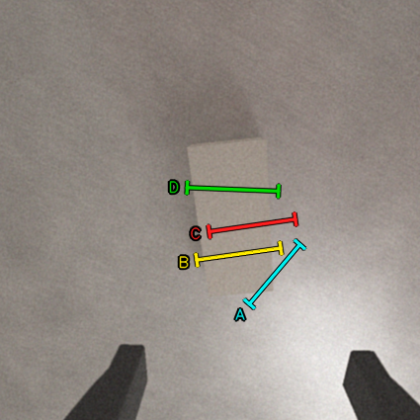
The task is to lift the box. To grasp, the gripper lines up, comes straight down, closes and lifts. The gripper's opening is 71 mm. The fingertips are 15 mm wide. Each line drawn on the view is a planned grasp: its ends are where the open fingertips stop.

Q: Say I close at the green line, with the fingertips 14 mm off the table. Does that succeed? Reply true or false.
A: true
